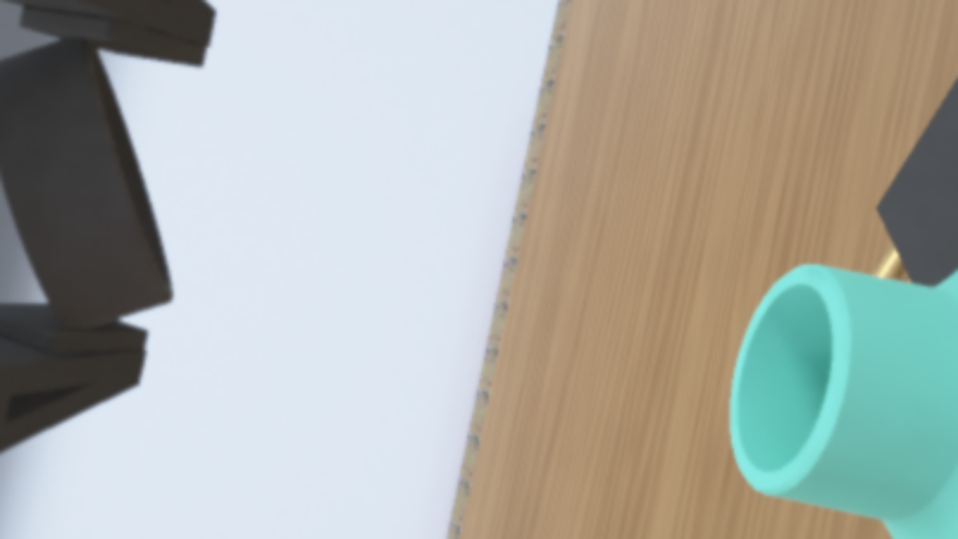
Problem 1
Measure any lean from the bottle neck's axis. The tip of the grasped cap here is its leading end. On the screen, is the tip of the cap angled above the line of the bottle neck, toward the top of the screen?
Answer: Yes
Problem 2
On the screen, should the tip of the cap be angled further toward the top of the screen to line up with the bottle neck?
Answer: No
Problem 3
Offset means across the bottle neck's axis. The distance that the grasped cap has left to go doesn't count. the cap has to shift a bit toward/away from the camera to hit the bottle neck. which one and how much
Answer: away, 2.5 mm
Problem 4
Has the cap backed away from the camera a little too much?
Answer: No
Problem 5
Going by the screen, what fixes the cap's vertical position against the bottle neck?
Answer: Bring it lower
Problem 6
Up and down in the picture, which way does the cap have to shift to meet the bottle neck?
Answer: Down
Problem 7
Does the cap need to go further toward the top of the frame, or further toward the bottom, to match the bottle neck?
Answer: Further toward the bottom
